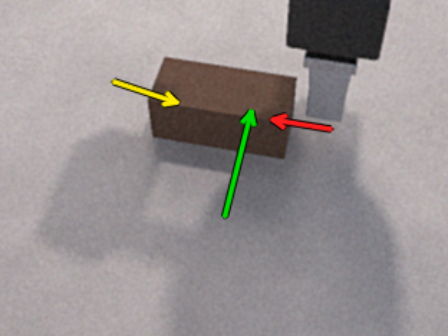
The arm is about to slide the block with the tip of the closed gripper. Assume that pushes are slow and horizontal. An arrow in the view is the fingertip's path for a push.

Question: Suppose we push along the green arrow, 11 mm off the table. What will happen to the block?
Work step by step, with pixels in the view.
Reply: The push goes from (224, 216) to (251, 112).
In the view, it goes mostly up.
The center of mass is at (223, 107). Projected to the push's height, it's at (224, 113).
The push's line passes right of the center of mass.
Pushing up, right of the center of mass, turns it counterclockwise.
Answer: It slides, and turns counterclockwise by about 35° (seen from above).
